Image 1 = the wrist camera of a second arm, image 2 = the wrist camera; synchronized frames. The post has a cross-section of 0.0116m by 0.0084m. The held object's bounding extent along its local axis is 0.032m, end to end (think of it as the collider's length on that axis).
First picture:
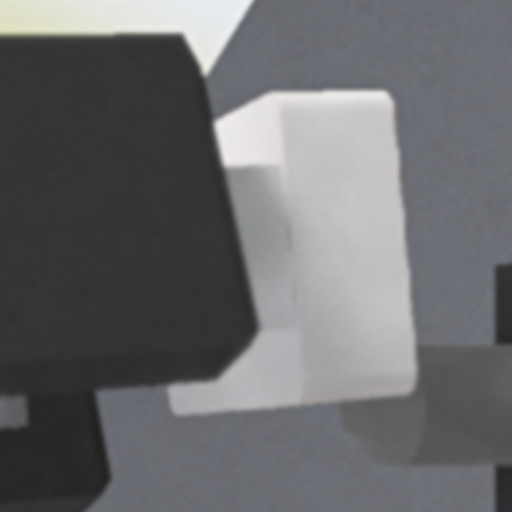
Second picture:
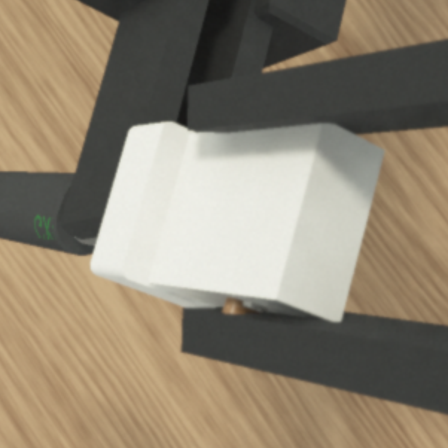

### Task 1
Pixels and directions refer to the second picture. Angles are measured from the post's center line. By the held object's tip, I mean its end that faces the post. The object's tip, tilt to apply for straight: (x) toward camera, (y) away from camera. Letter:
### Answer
y
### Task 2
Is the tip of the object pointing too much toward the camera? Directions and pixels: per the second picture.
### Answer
Yes
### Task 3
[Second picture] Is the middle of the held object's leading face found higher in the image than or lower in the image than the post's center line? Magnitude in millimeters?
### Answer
1 mm higher
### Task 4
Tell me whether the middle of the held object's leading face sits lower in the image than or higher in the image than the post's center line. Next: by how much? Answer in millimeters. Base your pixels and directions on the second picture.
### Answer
1 mm higher
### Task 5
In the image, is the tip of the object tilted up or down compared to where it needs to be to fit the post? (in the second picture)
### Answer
down
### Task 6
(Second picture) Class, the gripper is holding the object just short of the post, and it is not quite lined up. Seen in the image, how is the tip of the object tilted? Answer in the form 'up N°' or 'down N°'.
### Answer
down 3°
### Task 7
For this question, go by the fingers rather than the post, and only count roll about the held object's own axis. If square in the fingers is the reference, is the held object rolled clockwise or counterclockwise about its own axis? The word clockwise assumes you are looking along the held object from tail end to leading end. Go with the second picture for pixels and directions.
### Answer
Clockwise
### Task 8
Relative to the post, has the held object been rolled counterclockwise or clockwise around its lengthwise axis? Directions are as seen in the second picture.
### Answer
Counterclockwise
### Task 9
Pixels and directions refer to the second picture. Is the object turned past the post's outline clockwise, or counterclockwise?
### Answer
counterclockwise
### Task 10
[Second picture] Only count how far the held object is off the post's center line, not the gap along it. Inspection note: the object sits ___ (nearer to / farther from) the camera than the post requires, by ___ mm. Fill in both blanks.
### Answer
Nearer to, 10 mm
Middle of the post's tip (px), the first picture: (361, 404)
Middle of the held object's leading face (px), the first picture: (326, 262)
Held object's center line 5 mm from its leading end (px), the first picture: (261, 265)
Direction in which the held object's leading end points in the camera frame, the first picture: [0.96, -0.07, 0.29]
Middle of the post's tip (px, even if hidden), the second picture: (211, 229)
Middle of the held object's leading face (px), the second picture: (161, 218)
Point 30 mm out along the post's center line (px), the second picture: (354, 246)
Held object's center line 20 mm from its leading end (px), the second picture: (257, 220)
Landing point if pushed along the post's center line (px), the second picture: (154, 217)
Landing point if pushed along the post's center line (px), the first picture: (350, 262)
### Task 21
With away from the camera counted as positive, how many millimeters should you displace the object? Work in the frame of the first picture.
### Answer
-2 mm
